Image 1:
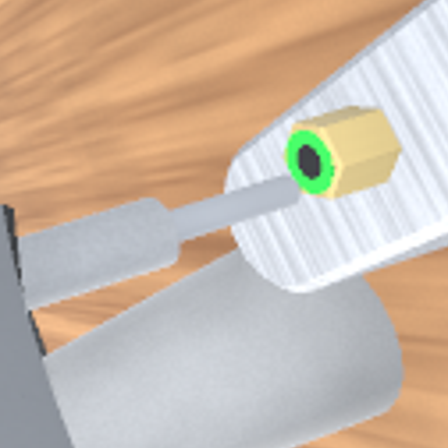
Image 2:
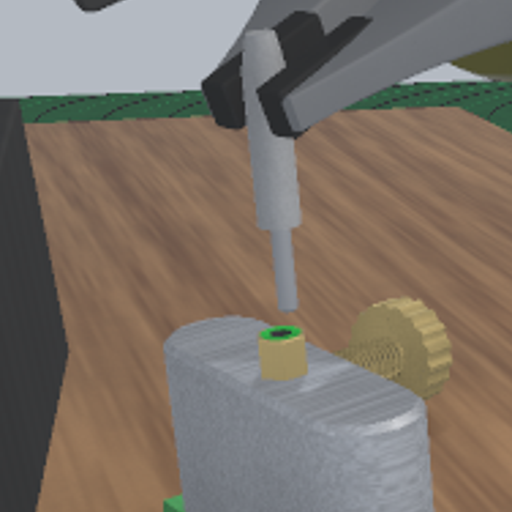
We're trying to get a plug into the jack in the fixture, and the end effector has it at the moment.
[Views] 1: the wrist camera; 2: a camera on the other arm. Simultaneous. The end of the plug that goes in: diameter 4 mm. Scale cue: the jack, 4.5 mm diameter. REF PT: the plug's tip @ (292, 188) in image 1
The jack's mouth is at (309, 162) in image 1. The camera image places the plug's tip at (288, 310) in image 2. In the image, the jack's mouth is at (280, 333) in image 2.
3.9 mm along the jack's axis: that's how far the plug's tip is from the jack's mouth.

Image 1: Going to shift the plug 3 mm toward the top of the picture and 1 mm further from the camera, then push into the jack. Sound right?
Yes. It's already straight, so go ahead.
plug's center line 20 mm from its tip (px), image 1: (143, 236)
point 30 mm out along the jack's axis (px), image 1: (86, 231)
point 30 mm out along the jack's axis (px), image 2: (265, 188)
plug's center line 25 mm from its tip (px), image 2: (276, 189)
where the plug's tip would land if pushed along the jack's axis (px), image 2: (290, 329)
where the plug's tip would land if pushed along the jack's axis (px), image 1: (321, 179)
